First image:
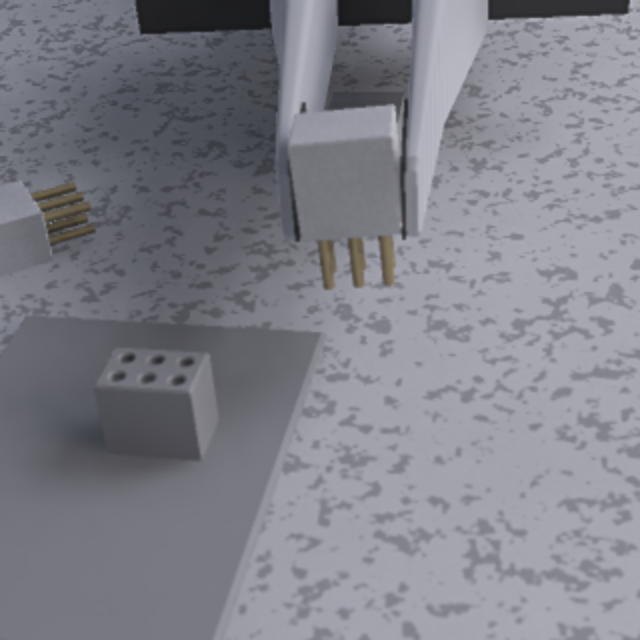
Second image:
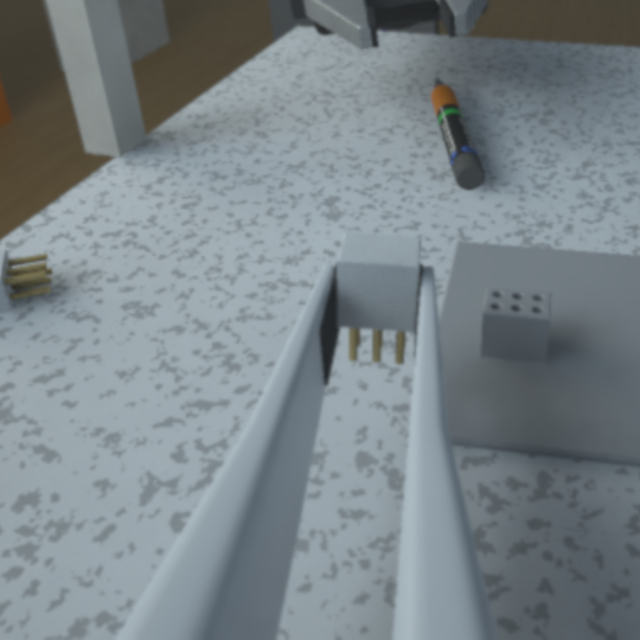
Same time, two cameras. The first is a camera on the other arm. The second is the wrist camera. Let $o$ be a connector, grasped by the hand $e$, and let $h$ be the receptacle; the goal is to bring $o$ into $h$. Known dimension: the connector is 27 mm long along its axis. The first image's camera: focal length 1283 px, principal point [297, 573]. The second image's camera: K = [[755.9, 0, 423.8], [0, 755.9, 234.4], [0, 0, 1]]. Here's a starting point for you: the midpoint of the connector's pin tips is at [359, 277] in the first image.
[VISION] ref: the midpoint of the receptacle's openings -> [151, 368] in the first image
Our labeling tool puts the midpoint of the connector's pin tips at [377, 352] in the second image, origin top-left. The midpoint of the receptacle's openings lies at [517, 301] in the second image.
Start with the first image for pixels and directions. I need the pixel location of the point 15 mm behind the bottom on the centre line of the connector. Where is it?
[350, 196]
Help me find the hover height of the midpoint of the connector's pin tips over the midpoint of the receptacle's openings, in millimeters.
2.2
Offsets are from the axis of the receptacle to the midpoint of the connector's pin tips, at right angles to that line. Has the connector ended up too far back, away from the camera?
Yes
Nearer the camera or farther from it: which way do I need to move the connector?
Nearer the camera.
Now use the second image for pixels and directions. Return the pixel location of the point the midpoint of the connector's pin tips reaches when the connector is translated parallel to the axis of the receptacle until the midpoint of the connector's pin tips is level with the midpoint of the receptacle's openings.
[377, 360]
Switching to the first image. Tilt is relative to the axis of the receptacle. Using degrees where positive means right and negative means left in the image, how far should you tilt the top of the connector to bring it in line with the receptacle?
4°
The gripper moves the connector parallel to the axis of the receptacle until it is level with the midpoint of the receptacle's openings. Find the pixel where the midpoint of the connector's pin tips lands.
[360, 288]
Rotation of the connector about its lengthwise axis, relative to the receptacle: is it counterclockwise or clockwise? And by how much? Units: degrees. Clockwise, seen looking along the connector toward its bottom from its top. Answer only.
7° counterclockwise
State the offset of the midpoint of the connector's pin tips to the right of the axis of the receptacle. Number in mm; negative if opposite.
36.2
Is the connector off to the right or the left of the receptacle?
It's off to the right.
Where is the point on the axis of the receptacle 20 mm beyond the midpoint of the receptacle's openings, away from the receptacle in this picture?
[131, 259]
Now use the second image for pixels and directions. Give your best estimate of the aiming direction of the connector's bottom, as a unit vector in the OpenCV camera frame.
[-0.05, 0.86, 0.51]
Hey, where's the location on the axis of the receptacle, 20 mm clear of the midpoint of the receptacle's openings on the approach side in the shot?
[522, 232]
